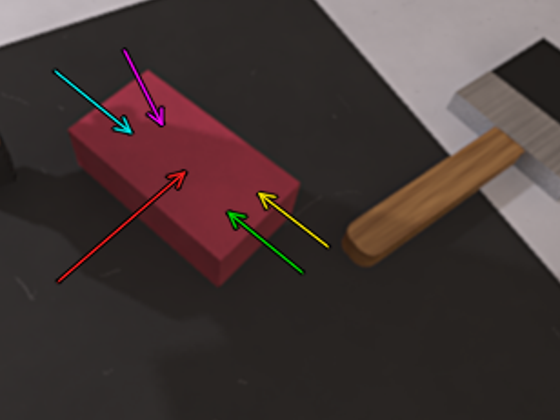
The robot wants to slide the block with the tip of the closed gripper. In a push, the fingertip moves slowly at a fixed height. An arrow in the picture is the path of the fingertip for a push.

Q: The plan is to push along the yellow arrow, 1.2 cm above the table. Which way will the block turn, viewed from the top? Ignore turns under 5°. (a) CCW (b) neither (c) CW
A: a
